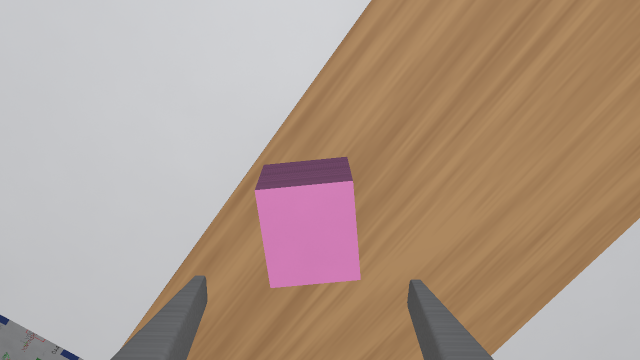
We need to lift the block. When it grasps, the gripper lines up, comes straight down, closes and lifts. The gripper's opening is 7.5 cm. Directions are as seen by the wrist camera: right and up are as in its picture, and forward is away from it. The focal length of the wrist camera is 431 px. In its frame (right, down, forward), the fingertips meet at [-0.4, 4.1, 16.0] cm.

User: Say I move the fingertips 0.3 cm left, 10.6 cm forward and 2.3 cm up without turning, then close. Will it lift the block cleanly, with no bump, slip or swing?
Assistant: Yes.

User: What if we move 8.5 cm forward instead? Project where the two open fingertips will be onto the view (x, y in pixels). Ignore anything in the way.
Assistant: [246, 250] and [377, 253]

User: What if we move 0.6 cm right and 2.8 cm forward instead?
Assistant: [237, 272] and [408, 275]

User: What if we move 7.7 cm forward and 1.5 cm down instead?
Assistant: [243, 280] and [379, 283]

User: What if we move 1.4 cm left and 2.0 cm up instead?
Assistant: [169, 235] and [371, 239]

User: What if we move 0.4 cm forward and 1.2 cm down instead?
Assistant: [209, 316] and [406, 319]

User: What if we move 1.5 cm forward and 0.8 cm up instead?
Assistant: [217, 258] and [401, 262]

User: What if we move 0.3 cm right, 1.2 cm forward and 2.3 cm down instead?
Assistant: [223, 337] and [410, 340]
